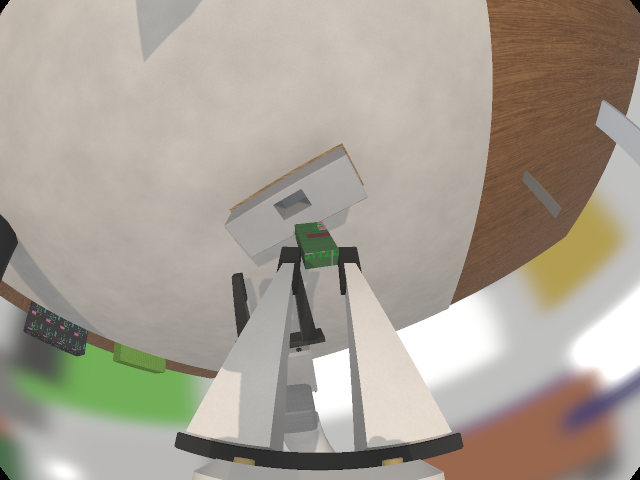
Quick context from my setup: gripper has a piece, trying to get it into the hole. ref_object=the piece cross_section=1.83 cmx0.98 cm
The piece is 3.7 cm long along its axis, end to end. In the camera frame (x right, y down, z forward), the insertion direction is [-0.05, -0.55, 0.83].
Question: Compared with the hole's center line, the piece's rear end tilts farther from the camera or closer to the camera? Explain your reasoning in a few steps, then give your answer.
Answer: Tip at x=308, y=229
30 mm back along its center line: x=319, y=252
If it were straight, that would be at x=309, y=257
The difference has a component of 4.5 px closer to the camera
At about 1.45 px/mm, that's 4.5 / 1.45 = 3.1 mm
Its rear end leans asin(3.1 / 30) = 6° that way, so its tip points farther from the camera
So: Closer
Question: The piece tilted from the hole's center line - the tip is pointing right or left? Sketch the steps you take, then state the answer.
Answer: Tip at x=308, y=229
30 mm back along its center line: x=319, y=252
If it were straight, that would be at x=309, y=257
The difference has a component of 9.1 px right
At about 1.81 px/mm, that's 9.1 / 1.81 = 5.0 mm
Its rear end leans asin(5.0 / 30) = 10° that way, so its tip points left
So: Left
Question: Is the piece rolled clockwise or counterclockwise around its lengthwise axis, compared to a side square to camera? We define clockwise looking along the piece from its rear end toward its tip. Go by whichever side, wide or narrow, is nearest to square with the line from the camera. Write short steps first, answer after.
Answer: Across its tip, its midline runs from x=294, y=231 to x=322, y=228
Square to the camera, that would run from x=296, y=235 to x=321, y=223
So it's rolled about 20° clockwise
So: Clockwise
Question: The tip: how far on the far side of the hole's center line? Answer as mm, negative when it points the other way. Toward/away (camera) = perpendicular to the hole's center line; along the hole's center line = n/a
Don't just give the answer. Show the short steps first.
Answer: Tip at x=308, y=229, hole at x=292, y=205
Gap along the axis ≈ 12.2 mm
Pushed straight in, it lands at x=308, y=220
Its miss has a component of 15.1 px farther from the camera
Scale that way ≈ 1.3 px/mm
Offset = 15.1 / 1.3 = 11.6 mm
So: 11.6
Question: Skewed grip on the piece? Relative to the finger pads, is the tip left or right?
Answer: Left
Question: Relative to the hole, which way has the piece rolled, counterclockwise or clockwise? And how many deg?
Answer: Clockwise, 29°
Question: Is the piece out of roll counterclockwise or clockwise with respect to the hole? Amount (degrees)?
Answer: Clockwise, 29°
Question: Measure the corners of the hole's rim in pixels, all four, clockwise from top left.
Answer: x=272, y=205, x=301, y=188, x=312, y=205, x=284, y=220
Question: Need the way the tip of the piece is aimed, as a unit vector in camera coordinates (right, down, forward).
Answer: [-0.23, -0.46, 0.86]
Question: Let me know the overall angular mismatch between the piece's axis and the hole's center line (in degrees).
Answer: 11°
